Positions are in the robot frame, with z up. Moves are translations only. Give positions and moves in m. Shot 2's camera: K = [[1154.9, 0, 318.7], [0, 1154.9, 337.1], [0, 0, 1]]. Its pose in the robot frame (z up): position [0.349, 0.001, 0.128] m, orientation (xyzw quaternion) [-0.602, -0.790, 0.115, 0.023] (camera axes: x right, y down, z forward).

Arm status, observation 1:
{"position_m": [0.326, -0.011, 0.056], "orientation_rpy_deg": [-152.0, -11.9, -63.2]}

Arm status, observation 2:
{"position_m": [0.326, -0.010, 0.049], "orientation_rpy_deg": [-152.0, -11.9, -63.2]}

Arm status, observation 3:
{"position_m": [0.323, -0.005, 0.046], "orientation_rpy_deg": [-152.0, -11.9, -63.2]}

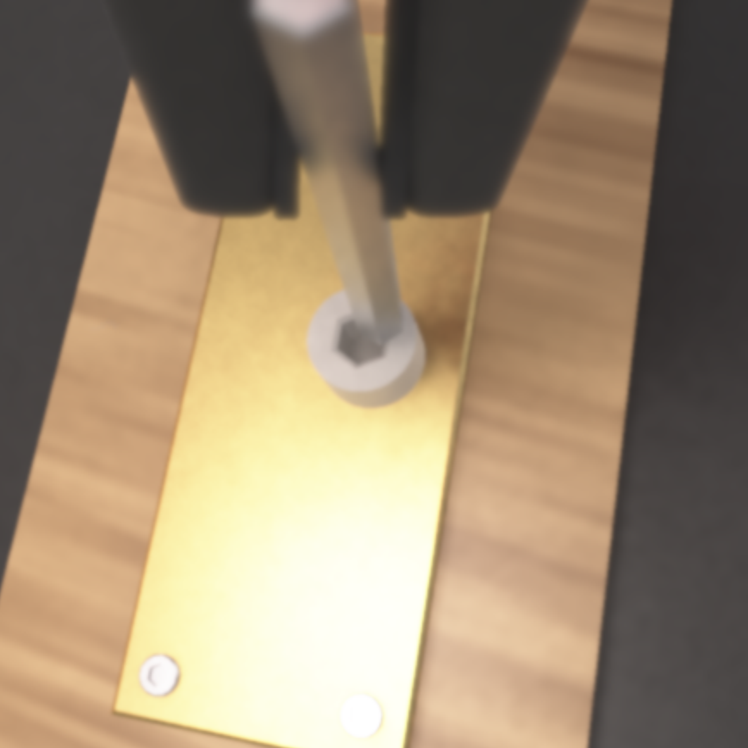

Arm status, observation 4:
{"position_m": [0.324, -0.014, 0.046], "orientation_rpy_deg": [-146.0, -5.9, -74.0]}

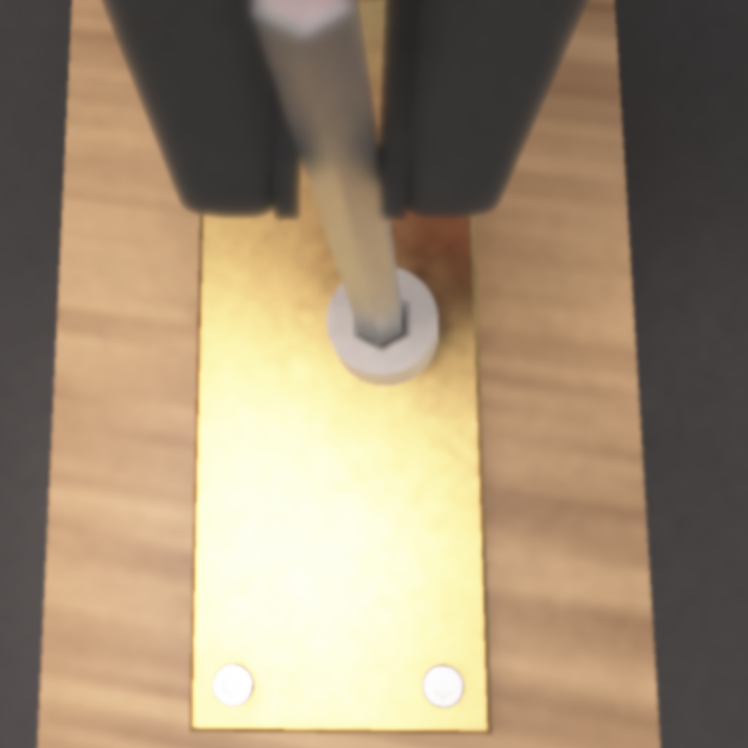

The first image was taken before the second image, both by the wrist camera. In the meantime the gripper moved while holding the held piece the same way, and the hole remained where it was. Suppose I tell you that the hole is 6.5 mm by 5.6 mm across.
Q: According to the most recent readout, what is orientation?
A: [-146.0, -5.9, -74.0]

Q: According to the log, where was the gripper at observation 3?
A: [0.323, -0.005, 0.046]

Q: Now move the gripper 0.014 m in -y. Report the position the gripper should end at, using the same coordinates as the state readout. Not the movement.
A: [0.324, -0.028, 0.046]
